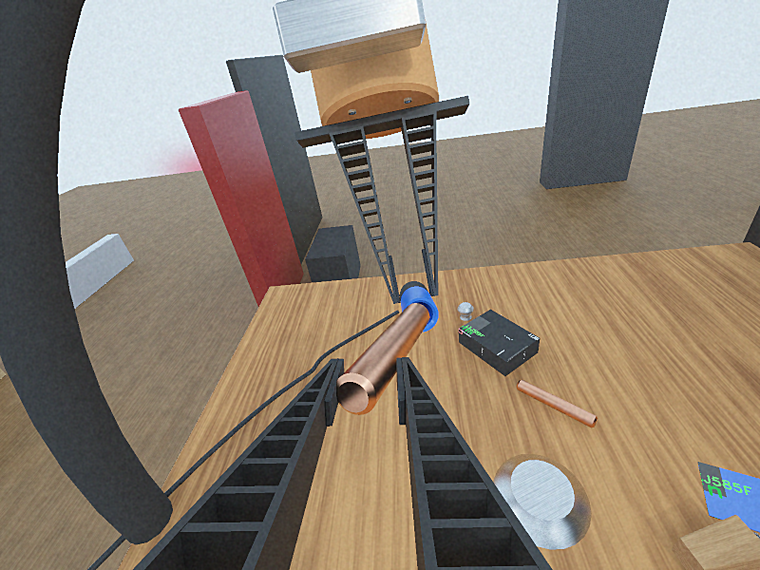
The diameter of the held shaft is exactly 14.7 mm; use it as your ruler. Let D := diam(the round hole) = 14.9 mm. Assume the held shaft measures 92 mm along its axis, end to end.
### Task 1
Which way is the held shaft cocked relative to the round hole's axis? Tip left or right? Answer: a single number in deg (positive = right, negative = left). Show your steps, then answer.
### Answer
Tip at [417, 315]
50 mm back along its center line: [391, 348]
If it were straight, that would be at [427, 346]
The difference has a component of 34.9 px left
At about 2.36 px/mm, that's 34.9 / 2.36 = 14.8 mm
Its tail end leans asin(14.8 / 50) = 17° that way, so its tip points right
Answer: 17
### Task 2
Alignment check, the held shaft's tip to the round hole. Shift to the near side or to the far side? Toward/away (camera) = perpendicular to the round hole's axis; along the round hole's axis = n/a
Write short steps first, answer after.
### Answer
Tip at [417, 315], round hole at [420, 315]
Gap along the axis ≈ 10.3 mm
Pushed straight in, it lands at [415, 310]
Its miss has a component of 6.0 px to the near side
Scale that way ≈ 1.66 px/mm
Offset = 6.0 / 1.66 = 3.6 mm
Answer: far side
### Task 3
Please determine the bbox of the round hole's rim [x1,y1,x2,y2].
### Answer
[407, 302, 433, 327]
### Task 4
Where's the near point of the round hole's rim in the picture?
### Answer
[416, 303]
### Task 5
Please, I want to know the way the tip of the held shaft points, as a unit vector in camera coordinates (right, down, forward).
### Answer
[0.30, -0.20, 0.93]
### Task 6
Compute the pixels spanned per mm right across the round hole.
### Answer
1.7
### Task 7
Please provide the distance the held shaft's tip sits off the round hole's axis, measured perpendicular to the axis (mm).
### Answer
4.0 mm
